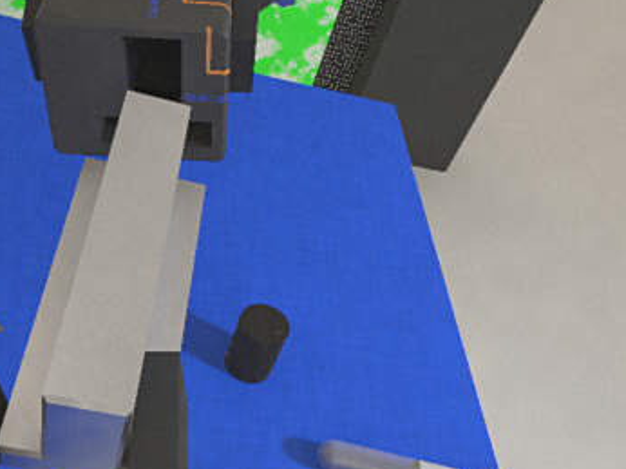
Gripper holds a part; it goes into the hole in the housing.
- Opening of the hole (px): (153, 94)
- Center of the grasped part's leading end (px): (151, 146)
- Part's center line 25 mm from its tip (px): (136, 209)
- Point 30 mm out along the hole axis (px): (144, 152)
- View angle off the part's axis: 41°
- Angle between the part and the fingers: 7°
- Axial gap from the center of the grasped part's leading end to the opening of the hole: 22.6 mm
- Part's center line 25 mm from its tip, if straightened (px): (142, 202)
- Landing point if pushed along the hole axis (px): (157, 103)
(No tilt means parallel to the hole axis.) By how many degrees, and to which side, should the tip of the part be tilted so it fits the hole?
3° to the left
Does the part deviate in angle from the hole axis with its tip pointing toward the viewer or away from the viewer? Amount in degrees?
6° toward
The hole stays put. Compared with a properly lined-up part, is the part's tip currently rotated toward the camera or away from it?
The tip is rotated 6° toward the camera.
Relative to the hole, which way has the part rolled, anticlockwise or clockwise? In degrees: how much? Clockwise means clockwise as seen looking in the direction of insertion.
11° clockwise
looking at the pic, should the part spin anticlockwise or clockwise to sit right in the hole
anticlockwise
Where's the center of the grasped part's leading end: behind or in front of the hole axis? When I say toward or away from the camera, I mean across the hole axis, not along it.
Behind
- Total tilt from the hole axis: 7°
